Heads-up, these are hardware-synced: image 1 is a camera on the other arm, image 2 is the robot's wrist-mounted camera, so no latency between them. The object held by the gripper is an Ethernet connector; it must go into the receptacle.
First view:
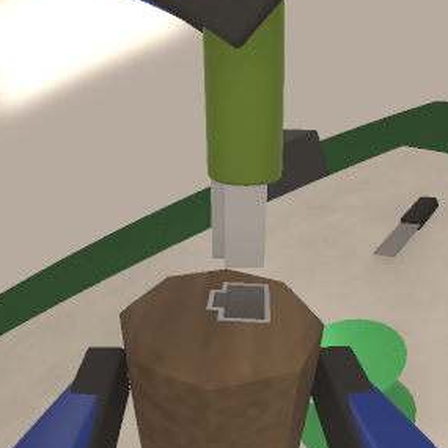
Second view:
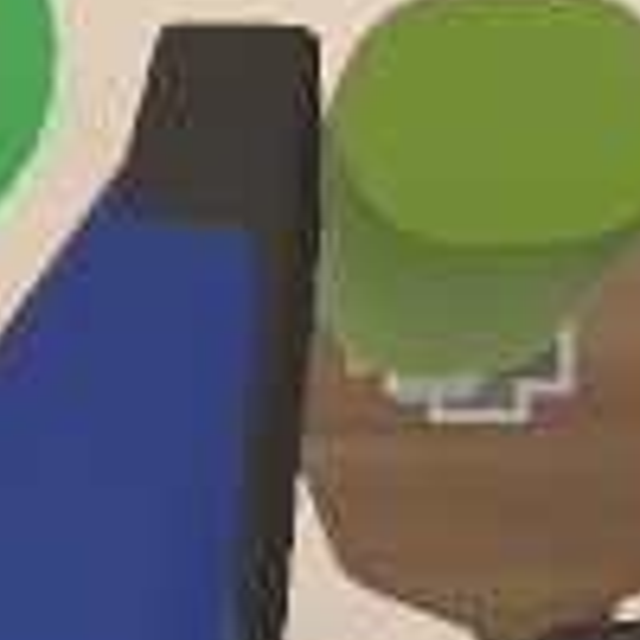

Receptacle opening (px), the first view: [245, 301]
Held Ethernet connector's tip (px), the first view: [243, 252]
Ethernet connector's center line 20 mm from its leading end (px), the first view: [244, 144]
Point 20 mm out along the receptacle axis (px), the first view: [249, 194]
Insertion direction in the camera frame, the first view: [0.01, 0.84, 0.54]
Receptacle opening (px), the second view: [478, 334]
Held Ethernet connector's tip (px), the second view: [430, 323]
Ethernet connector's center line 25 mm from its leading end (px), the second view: [461, 246]
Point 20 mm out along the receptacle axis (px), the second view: [488, 277]
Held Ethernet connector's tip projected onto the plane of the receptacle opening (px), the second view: [429, 344]
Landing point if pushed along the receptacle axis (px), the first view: [241, 291]
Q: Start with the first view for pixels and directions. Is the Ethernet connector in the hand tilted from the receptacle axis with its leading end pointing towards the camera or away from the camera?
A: Away
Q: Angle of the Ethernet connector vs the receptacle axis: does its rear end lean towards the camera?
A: Yes
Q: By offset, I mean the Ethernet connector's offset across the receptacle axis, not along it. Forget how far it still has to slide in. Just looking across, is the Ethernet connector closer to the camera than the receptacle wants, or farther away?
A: farther away
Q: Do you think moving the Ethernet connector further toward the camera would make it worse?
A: No
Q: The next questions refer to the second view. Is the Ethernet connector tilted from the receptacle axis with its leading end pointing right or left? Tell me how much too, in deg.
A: 4° left
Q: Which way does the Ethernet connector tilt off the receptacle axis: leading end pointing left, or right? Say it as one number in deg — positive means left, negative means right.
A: 4
